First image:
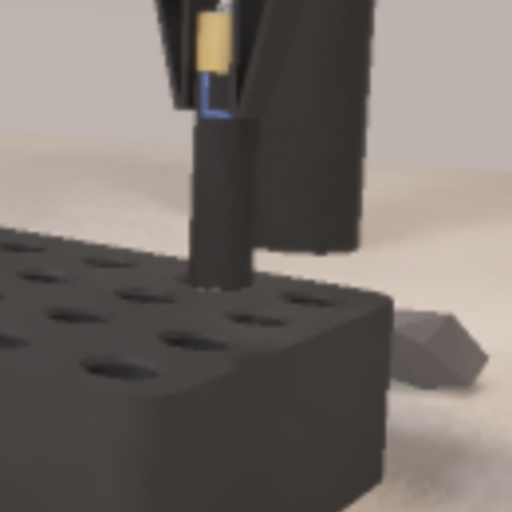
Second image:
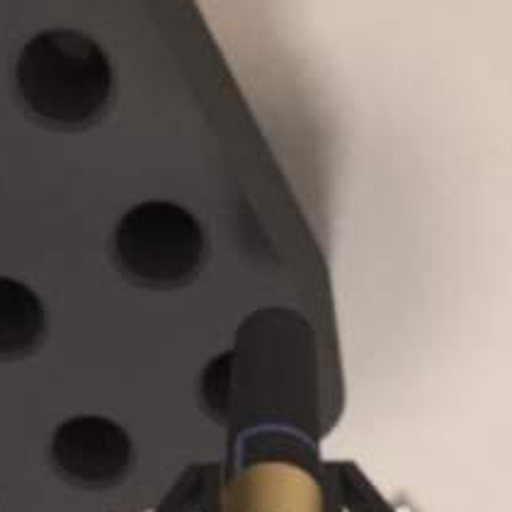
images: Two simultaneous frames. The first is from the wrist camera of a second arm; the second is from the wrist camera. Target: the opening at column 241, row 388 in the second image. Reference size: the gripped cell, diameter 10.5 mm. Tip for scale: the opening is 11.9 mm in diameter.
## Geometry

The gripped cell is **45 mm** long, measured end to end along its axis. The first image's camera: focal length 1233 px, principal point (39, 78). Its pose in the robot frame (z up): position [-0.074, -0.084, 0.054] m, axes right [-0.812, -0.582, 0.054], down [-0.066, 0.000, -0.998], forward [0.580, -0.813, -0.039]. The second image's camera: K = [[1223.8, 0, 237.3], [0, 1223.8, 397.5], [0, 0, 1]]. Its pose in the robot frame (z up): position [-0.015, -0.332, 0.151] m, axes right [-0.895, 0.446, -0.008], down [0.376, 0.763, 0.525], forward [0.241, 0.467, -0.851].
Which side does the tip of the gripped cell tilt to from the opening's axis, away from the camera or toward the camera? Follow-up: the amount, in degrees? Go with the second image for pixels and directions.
0°

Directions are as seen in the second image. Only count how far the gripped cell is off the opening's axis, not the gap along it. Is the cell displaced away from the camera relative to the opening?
No

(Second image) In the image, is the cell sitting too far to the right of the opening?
Yes

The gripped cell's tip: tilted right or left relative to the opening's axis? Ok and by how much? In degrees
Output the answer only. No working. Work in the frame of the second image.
right, 2°

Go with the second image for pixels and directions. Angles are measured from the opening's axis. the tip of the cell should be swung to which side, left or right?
left
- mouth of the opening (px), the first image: (122, 367)
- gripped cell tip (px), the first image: (219, 286)
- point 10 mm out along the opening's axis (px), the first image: (126, 304)
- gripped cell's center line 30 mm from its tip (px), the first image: (227, 100)
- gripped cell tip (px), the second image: (275, 341)
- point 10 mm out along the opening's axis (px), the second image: (241, 426)
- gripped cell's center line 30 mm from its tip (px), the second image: (272, 479)
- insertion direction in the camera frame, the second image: [0.01, -0.53, 0.85]
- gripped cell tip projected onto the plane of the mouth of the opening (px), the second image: (273, 294)
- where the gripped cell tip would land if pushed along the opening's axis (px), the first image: (215, 366)
